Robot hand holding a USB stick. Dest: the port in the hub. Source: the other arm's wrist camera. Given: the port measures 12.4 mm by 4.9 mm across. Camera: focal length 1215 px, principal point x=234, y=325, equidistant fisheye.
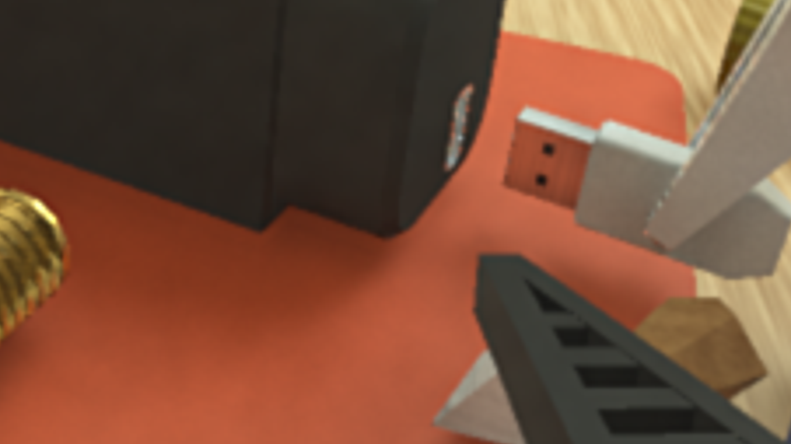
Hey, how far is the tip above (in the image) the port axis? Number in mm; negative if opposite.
0

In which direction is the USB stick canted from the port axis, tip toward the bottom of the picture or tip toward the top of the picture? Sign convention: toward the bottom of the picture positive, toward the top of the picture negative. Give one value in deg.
0

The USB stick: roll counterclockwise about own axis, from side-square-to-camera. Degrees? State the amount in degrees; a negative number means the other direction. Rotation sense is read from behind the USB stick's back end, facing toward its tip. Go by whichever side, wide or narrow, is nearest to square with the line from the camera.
28

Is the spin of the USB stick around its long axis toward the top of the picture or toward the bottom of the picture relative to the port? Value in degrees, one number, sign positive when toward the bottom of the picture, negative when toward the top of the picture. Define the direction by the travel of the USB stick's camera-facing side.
-2

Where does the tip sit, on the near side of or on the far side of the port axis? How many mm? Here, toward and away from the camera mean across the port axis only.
Unclear from this view: probably between 4 mm to the near side and 6 mm to the far side. A closer look or another angle would help.

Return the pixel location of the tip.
x=513, y=146

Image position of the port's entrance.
x=457, y=129

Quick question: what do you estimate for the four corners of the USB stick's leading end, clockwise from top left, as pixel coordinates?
x=525, y=105, x=510, y=174, x=501, y=187, x=516, y=117

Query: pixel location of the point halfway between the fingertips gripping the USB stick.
x=667, y=212

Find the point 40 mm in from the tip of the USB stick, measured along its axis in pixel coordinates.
x=767, y=235

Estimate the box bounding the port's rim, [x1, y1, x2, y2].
[446, 87, 469, 170]

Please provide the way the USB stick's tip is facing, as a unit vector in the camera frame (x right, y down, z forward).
[-0.87, -0.34, 0.35]

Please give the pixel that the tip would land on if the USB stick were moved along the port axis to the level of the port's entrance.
x=458, y=128

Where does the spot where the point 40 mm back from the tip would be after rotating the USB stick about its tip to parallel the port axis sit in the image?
x=767, y=235
